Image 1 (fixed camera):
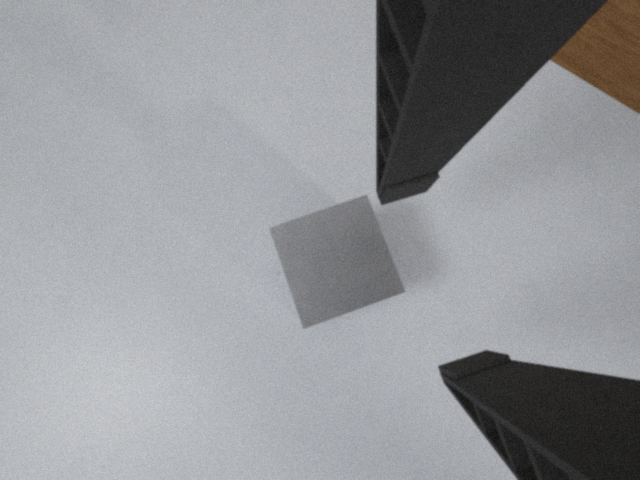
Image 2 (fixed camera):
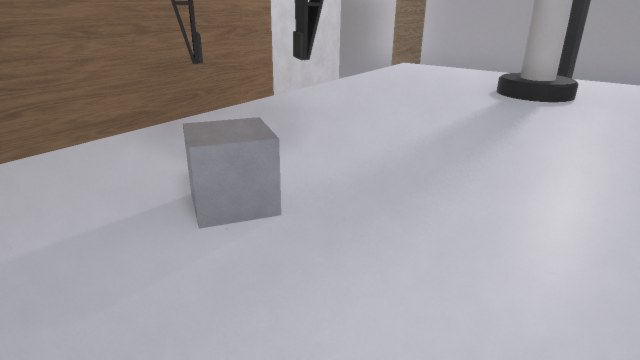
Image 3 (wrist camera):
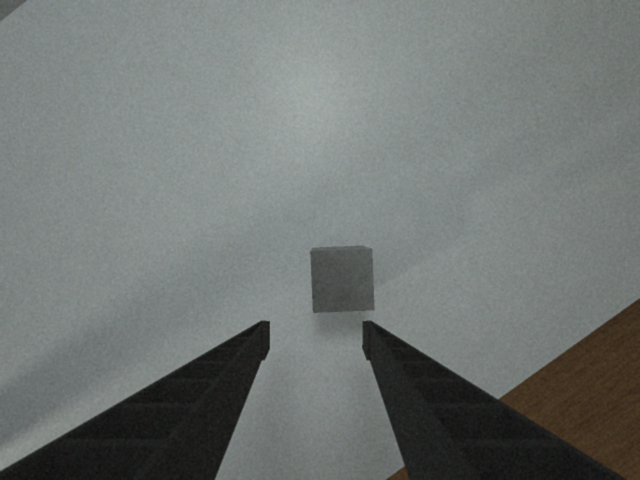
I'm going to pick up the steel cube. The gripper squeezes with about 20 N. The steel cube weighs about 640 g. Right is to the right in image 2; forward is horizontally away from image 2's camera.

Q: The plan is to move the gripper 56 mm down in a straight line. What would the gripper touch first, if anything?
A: The steel cube
